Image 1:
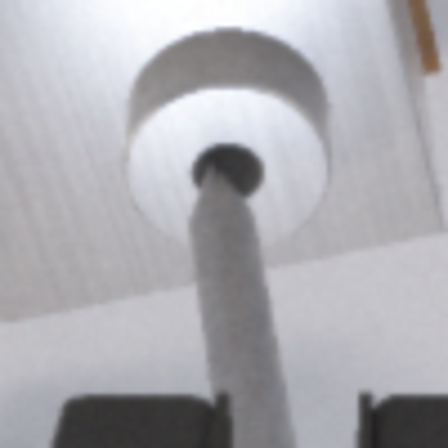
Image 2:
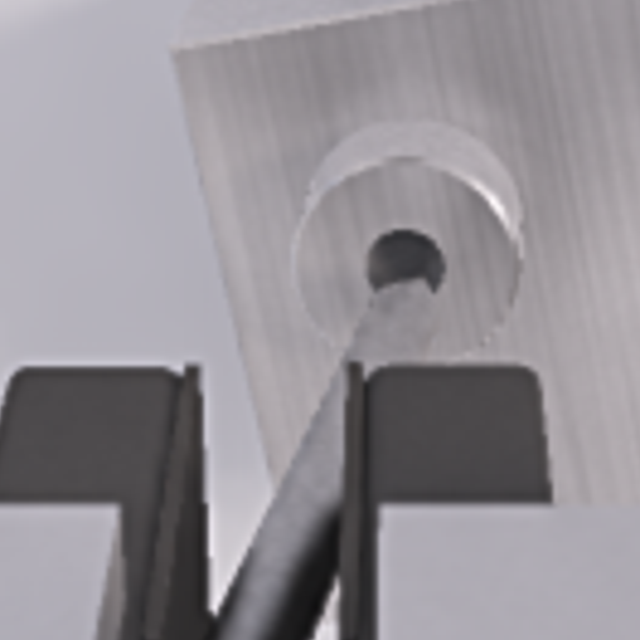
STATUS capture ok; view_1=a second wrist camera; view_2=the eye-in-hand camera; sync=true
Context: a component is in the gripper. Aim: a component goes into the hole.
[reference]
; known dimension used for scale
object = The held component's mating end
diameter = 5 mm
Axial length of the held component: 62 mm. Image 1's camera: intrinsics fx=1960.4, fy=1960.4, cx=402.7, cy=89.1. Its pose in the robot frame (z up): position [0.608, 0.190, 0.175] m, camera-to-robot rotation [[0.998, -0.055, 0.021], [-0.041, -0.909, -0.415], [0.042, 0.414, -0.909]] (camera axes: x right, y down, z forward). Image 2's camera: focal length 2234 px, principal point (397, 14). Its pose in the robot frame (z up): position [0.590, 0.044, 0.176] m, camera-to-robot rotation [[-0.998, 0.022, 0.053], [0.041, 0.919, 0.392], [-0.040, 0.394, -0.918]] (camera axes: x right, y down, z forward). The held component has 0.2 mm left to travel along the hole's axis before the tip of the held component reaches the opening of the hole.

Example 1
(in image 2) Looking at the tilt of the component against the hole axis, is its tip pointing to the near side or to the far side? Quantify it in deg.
0 deg
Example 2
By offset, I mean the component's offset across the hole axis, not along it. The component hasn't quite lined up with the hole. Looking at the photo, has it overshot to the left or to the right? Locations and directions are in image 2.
It has overshot to the right.
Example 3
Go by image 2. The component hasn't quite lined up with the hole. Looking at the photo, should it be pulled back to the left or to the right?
It should be pulled back to the left.
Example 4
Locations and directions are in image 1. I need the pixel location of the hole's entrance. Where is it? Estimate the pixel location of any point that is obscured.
(227, 173)
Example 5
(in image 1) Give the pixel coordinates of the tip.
(212, 166)
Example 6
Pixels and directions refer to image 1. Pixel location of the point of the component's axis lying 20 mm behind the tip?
(239, 334)
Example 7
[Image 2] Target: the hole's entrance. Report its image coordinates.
(405, 267)
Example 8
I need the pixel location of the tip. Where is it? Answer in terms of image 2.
(420, 279)
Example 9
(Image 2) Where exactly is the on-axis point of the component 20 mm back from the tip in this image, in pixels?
(368, 395)
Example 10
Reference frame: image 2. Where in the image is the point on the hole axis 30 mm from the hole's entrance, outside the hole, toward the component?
(371, 466)
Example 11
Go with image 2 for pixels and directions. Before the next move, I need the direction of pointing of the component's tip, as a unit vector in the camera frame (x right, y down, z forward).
[0.17, -0.24, 0.95]
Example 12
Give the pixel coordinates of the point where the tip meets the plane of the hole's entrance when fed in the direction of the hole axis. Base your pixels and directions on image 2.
(420, 278)
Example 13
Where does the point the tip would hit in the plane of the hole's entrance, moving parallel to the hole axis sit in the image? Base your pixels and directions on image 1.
(212, 165)
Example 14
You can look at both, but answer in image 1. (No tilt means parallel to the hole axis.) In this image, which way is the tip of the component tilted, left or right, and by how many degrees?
Left, 6 degrees
